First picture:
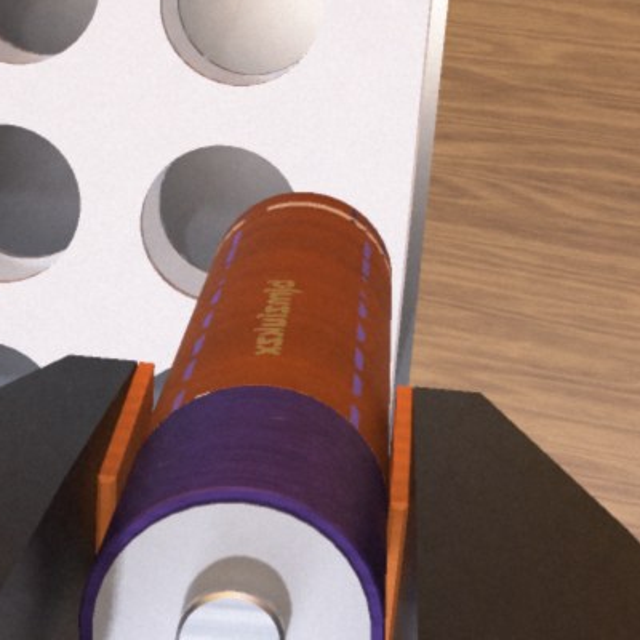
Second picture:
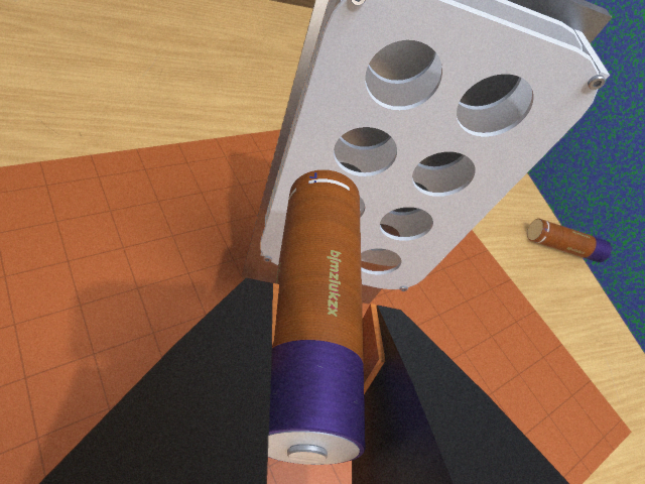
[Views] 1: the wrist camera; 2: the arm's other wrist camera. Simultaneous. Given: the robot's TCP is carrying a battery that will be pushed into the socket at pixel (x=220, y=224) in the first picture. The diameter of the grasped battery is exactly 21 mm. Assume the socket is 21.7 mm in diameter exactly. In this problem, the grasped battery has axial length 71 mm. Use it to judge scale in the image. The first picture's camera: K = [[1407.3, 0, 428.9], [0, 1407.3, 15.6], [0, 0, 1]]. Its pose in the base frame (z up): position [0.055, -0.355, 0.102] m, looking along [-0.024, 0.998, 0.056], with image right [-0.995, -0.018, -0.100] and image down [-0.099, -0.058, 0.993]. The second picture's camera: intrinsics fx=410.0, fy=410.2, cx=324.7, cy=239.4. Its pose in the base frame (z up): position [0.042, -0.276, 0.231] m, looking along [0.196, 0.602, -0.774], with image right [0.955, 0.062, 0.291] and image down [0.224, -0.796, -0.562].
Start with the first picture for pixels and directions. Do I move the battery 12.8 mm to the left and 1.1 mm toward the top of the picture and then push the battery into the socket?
Not yet. Swing the battery's rear end 6° toward the top of the picture, pivoting on its tip. Then make that move, and slide it straight in.
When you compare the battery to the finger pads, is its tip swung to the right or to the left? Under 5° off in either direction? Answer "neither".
neither
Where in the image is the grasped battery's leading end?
[303, 277]
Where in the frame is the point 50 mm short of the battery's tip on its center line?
[260, 487]
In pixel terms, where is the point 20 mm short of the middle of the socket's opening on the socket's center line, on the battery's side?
[199, 259]
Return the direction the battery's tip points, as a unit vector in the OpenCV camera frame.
[-0.02, -0.16, 0.99]
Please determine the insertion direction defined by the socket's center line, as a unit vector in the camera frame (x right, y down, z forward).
[-0.02, -0.06, 1.00]
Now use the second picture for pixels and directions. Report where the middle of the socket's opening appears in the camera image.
[365, 153]
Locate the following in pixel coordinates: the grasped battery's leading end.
[324, 197]
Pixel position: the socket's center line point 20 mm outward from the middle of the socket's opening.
[364, 196]
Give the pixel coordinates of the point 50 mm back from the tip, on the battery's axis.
[314, 349]
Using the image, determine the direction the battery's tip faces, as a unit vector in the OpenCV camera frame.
[0.04, -0.73, 0.68]
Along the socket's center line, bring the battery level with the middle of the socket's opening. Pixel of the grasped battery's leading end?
[329, 143]
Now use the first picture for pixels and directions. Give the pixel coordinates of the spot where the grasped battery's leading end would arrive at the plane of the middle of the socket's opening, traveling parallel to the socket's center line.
[316, 232]
